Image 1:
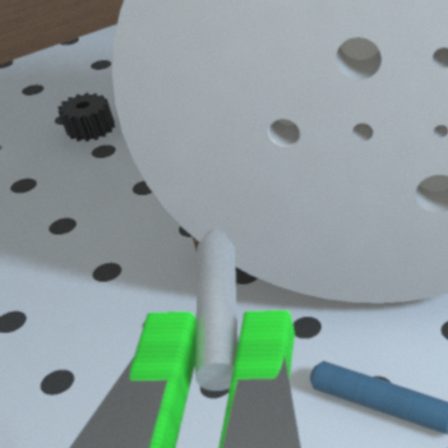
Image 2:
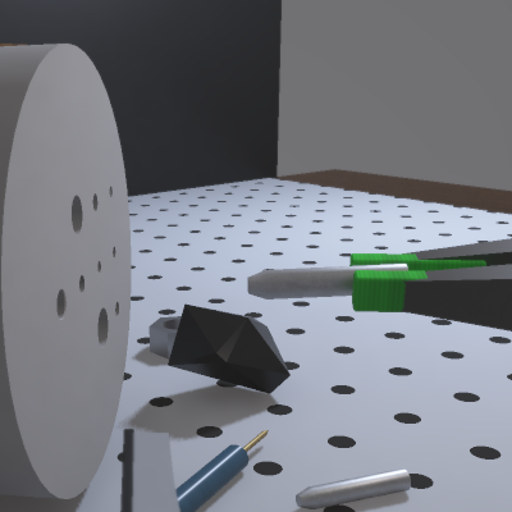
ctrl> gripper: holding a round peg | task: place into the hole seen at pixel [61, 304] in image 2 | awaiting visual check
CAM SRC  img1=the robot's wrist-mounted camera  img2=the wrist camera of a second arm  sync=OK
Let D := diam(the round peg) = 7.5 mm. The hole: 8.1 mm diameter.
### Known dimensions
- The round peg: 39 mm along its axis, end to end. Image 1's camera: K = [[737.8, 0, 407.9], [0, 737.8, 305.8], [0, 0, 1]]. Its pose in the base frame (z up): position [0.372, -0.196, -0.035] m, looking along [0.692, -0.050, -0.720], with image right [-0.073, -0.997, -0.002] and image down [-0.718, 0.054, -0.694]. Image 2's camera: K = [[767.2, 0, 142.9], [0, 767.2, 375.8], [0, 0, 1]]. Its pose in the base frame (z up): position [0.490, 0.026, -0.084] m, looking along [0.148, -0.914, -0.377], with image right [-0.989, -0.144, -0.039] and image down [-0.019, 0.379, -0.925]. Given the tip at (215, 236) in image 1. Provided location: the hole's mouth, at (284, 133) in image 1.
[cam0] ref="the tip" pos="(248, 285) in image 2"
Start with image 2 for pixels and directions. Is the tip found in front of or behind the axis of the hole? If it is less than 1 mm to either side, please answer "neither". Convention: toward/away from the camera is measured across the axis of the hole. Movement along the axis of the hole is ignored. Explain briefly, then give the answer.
Image 2: tip at (248, 285), hole at (61, 304)
Image 1: tip at (215, 236), hole at (284, 133)
Let g be the gap along the axis, d the offset away from image 2's camera, and s the offset downward in image 2
s ≈ -6.0 mm
In image 2 it looks 46.9 mm out along the axis: 0.95 g + 0.3 d = 46.9
In image 1 it looks -10.3 mm across the axis (right is positive): 1.0 d - 0.02 s = -10.3
Solving: g = 52.7 mm, d = -10.4 mm
=> In front

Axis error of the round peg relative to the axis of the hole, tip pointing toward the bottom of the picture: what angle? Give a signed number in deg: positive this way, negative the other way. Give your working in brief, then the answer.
Tip at (248, 285)
20 mm back along its center line: (328, 281)
If it were straight, that would be at (329, 286)
The difference has a component of 5.1 px toward the top of the picture
At about 4.03 px/mm, that's 5.1 / 4.03 = 1.3 mm
Its tail end leans asin(1.3 / 20) = 4° that way, so its tip points toward the bottom of the picture
=> 4

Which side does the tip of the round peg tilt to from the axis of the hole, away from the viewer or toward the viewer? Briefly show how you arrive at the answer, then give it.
If it were straight, the round peg would be seen about 86° from end-on
It's seen about 95° from end-on
Its tail end leans 95 - 86 = 9° away from the viewer, so its tip points toward the viewer
=> Toward
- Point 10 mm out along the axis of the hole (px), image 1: (280, 154)
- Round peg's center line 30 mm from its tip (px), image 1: (216, 339)
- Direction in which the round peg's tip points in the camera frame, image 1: [-0.19, -0.70, 0.69]
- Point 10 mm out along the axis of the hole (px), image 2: (96, 305)
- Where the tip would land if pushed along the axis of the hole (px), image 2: (49, 282)
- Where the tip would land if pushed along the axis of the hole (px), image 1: (248, 104)

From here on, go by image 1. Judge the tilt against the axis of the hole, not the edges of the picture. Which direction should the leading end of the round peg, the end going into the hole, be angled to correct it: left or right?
right
